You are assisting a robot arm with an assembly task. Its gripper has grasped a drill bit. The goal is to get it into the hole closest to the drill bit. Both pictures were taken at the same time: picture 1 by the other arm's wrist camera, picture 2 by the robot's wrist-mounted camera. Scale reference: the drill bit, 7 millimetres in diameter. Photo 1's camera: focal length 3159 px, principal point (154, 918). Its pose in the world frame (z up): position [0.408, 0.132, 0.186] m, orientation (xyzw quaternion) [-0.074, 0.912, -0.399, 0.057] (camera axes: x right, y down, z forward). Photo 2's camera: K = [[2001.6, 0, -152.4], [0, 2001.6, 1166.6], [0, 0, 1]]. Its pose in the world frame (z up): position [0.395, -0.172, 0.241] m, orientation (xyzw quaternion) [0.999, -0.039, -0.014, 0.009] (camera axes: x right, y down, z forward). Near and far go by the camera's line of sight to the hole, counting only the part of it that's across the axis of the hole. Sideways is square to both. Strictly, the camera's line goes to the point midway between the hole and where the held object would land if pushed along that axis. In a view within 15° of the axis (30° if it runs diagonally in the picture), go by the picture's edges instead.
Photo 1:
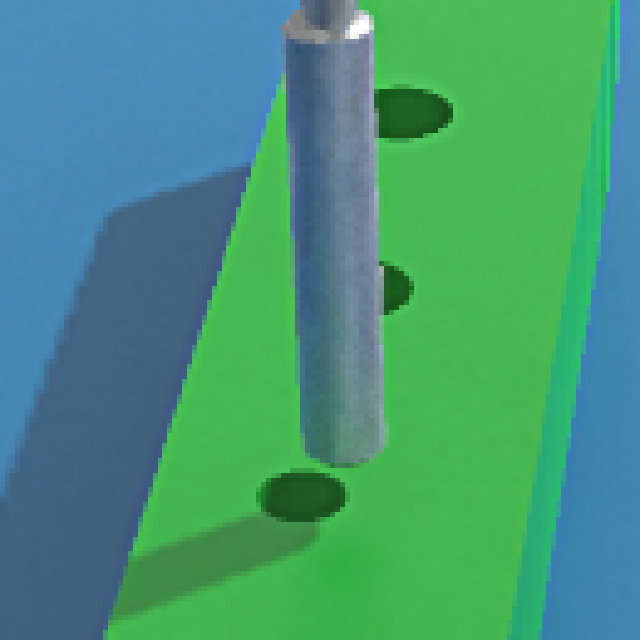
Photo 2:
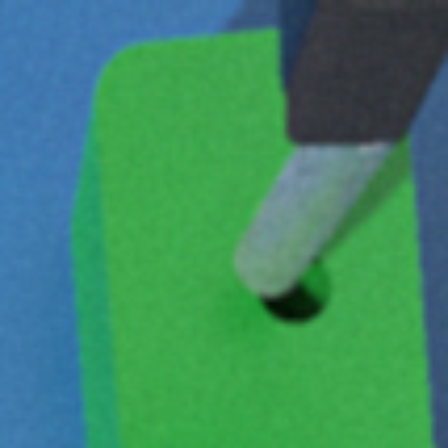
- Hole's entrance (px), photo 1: (301, 496)
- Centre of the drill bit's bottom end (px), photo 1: (344, 450)
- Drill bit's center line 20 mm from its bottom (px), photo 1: (335, 229)
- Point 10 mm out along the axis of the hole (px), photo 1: (300, 396)
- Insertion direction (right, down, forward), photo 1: [0.04, 0.74, 0.68]
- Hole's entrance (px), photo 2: (295, 287)
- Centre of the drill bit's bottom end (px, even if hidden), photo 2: (267, 261)
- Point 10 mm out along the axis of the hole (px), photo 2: (314, 245)
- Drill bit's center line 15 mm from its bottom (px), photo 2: (305, 205)
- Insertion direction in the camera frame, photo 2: [0.03, -0.02, 1.00]
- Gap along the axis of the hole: 5.4 mm
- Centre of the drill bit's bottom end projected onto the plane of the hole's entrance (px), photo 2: (258, 284)
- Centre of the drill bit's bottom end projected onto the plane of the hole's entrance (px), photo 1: (344, 503)
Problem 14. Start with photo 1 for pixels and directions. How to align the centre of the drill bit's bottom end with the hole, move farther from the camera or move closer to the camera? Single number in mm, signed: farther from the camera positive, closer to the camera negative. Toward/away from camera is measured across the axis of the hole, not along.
1.2
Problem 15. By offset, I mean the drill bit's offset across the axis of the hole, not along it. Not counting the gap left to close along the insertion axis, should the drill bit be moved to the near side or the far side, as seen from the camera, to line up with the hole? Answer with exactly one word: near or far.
far
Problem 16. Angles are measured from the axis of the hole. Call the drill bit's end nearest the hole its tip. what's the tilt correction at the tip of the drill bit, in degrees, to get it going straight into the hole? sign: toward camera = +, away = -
-5.0°
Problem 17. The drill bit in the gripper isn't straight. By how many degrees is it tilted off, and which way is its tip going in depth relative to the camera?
5.0°, tip toward the camera
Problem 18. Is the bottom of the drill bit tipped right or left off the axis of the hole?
Right
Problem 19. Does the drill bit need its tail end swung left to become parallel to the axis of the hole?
No
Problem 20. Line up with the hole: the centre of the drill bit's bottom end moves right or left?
Left
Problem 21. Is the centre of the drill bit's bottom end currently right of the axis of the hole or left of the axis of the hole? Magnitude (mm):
3.6 mm right
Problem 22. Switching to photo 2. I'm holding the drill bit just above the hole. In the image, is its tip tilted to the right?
No
